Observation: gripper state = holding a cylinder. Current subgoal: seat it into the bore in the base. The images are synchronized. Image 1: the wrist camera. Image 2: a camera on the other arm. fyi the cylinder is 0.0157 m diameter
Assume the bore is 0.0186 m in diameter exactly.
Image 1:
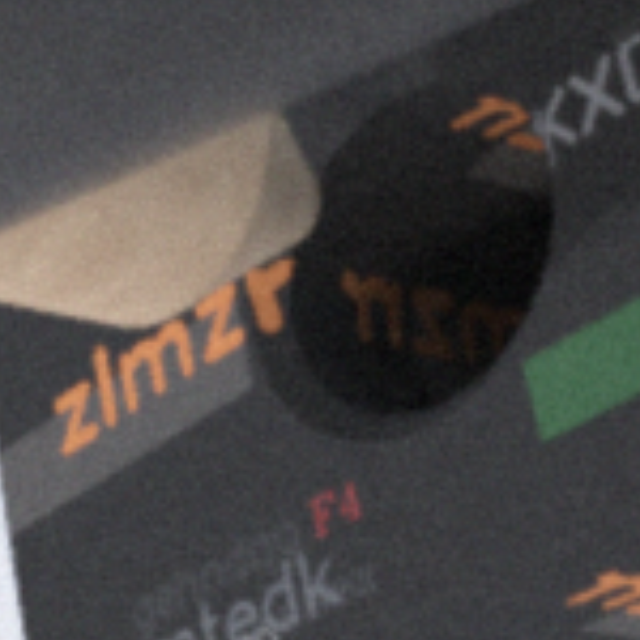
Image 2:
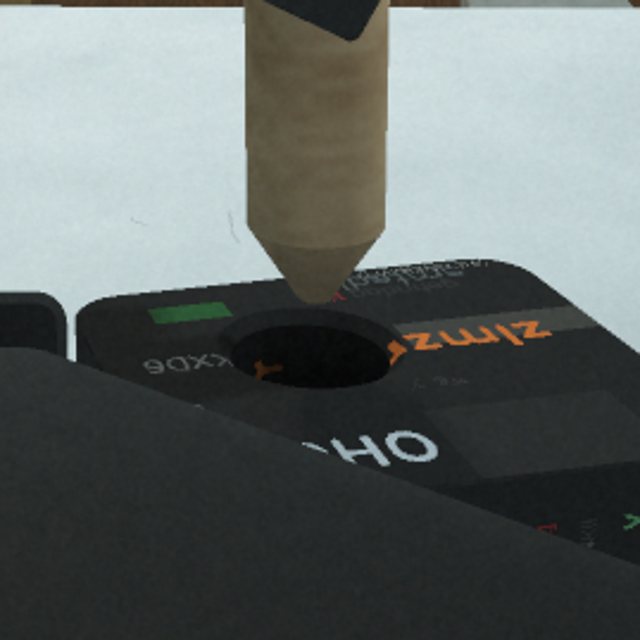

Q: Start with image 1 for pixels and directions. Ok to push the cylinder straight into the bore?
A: Yes. It's lined up and straight, so guide it straight in.
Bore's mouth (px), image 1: [391, 245]
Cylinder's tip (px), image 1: [292, 208]
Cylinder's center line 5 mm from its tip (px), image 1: [222, 191]
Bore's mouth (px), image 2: [309, 345]
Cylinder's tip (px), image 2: [314, 297]
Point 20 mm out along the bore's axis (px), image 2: [311, 190]
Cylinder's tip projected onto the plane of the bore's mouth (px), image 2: [314, 349]
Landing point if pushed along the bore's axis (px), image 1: [385, 230]
